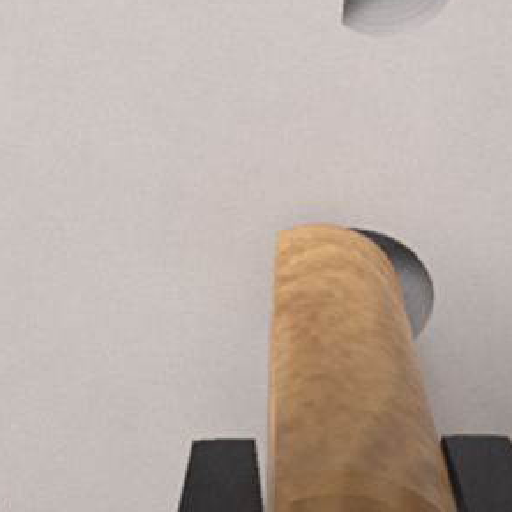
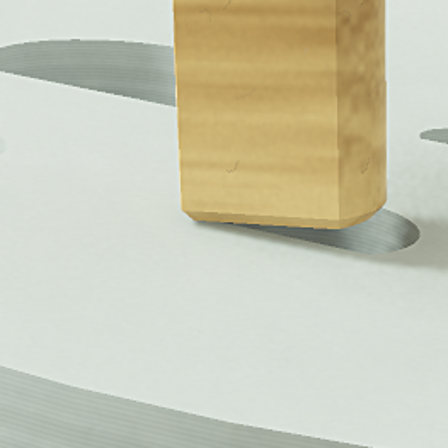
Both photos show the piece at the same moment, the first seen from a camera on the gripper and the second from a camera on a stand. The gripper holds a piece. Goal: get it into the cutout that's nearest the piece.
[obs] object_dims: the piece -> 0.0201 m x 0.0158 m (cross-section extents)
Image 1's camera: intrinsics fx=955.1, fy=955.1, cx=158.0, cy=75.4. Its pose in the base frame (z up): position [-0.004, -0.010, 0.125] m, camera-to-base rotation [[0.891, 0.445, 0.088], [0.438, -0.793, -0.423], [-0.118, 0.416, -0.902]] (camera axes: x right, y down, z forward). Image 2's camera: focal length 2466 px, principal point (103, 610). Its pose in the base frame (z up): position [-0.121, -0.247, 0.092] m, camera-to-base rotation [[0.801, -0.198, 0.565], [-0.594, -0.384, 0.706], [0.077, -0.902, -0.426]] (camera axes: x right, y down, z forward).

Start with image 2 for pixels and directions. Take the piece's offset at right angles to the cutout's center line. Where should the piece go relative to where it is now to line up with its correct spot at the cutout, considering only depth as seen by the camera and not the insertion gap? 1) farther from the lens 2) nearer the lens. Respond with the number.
1
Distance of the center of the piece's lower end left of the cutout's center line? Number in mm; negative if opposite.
3.0
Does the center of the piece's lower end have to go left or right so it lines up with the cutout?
right
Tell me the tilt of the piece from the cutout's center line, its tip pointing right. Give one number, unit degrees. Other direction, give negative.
7.7
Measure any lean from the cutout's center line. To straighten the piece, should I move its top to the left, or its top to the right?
Top to the right
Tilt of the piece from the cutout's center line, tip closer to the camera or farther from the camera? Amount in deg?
closer, 3.0 deg
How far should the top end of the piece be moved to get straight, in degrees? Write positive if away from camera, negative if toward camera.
-3.0°
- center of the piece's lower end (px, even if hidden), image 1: (317, 292)
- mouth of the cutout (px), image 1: (348, 298)
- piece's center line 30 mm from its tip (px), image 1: (330, 448)
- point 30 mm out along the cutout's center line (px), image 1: (367, 487)
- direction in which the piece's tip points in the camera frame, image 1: [0.12, -0.28, 0.95]
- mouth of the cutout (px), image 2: (313, 222)
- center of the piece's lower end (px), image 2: (283, 214)
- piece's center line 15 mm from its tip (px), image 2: (279, 59)
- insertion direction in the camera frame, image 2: [-0.08, 0.90, 0.43]
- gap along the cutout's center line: 1.4 mm
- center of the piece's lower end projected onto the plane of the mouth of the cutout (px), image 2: (282, 228)
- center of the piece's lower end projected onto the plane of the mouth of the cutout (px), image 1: (317, 285)
